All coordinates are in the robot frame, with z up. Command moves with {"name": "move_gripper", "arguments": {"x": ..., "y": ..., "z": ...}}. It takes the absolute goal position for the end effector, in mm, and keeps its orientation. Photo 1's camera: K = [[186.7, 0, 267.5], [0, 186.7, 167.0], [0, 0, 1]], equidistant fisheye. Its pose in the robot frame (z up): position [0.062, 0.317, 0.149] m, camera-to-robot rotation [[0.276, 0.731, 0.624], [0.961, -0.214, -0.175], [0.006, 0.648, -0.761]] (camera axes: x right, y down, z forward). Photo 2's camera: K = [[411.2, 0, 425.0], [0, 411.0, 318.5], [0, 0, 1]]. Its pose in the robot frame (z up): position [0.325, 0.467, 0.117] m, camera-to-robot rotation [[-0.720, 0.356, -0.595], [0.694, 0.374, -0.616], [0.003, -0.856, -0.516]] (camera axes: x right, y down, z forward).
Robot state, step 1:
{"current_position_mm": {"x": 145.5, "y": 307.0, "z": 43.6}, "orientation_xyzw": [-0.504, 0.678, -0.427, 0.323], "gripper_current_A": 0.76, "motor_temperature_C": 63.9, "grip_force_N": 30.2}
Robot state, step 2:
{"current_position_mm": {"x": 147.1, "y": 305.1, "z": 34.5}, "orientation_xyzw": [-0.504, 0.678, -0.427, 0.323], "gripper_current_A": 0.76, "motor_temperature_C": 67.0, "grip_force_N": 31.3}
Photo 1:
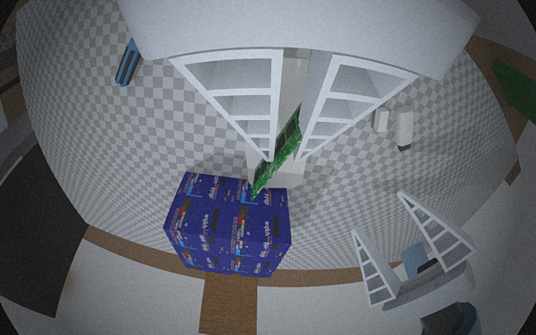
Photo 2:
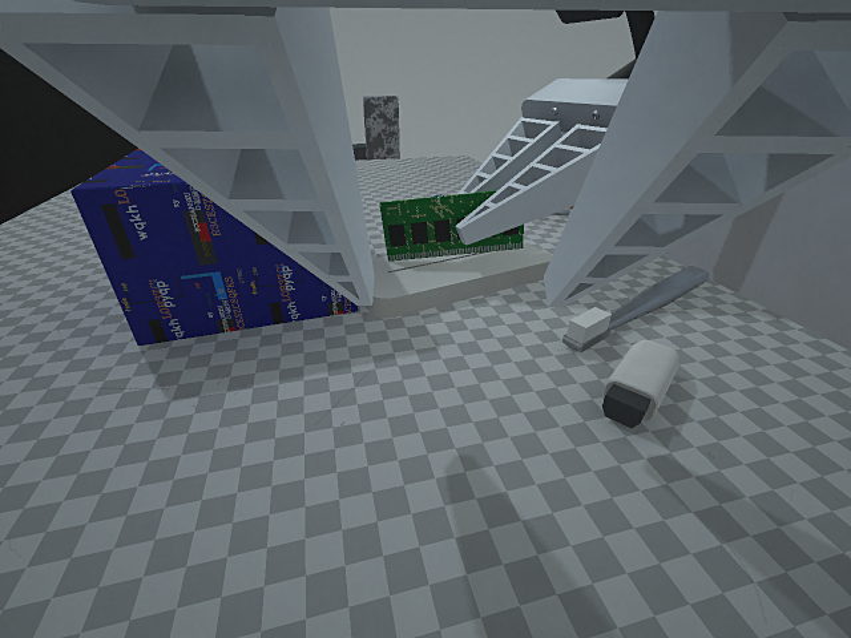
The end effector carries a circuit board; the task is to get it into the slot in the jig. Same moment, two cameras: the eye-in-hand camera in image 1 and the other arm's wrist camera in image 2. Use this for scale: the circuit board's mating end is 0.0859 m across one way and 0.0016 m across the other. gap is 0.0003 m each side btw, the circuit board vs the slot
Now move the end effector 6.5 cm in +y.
{"name": "move_gripper", "arguments": {"x": 147.1, "y": 370.1, "z": 34.5}}

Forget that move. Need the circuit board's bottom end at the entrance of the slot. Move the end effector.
{"name": "move_gripper", "arguments": {"x": 147.5, "y": 301.0, "z": 30.0}}

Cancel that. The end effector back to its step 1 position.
{"name": "move_gripper", "arguments": {"x": 145.5, "y": 307.0, "z": 43.6}}
